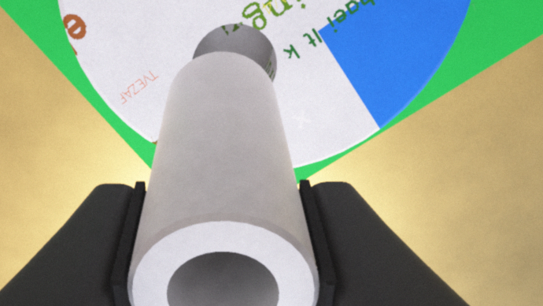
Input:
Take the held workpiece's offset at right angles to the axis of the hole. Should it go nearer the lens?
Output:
No
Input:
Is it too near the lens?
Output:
Yes
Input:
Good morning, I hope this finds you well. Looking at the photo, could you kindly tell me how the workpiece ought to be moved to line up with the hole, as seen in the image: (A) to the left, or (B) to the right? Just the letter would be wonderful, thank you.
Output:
B
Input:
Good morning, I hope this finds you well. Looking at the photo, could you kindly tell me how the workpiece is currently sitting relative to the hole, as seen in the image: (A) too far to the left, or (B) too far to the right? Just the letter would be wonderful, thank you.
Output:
A
